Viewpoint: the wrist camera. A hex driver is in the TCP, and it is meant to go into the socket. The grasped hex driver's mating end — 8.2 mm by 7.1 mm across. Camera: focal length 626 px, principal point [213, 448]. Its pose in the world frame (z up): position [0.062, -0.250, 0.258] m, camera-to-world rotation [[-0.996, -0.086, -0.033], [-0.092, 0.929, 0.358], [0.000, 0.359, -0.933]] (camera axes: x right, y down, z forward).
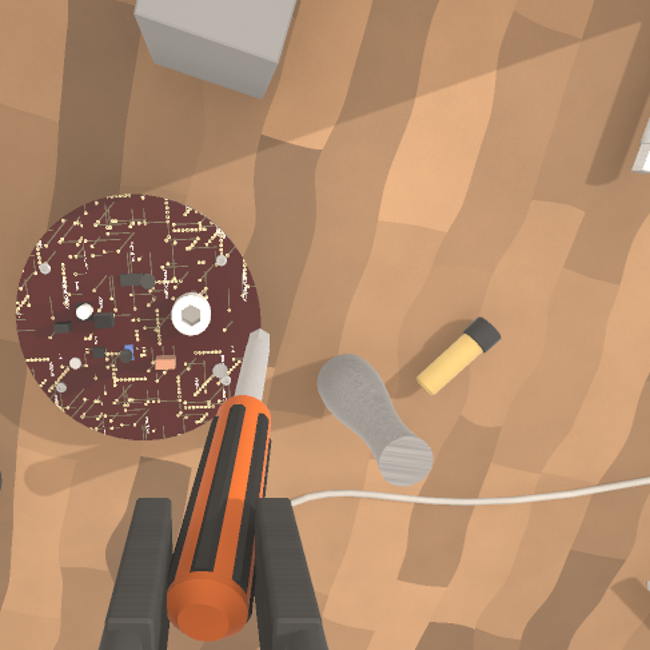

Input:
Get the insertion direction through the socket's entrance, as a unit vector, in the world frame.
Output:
[0.00, 0.00, -1.00]
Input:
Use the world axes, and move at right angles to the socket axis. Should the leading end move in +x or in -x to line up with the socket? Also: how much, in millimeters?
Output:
26.0 mm +x
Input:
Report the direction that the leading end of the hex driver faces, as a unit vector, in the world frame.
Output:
[-0.12, -0.19, -0.98]
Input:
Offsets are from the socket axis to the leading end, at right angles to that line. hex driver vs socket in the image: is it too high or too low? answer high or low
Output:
low
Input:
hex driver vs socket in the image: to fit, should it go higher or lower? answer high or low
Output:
high
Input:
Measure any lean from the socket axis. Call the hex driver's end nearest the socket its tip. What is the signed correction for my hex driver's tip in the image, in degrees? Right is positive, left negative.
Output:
-8°
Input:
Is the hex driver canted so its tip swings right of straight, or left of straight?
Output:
Right
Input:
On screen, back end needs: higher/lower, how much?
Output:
Higher, 10°
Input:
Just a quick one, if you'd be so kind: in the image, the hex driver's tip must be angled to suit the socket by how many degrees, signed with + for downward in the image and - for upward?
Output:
+10°
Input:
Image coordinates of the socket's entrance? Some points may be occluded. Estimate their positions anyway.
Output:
[190, 316]
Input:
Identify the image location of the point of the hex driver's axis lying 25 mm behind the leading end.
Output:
[254, 366]
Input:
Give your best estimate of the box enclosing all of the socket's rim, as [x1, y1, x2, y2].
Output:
[181, 305, 200, 326]
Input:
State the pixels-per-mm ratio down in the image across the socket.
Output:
2.5
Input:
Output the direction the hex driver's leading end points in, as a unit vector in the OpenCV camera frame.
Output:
[0.14, -0.51, 0.85]
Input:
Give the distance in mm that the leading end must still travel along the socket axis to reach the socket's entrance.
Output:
Hard to tell from nearly end-on: about 8 to 34 mm. A side view would help.
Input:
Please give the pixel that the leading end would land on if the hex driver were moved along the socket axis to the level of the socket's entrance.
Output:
[255, 325]
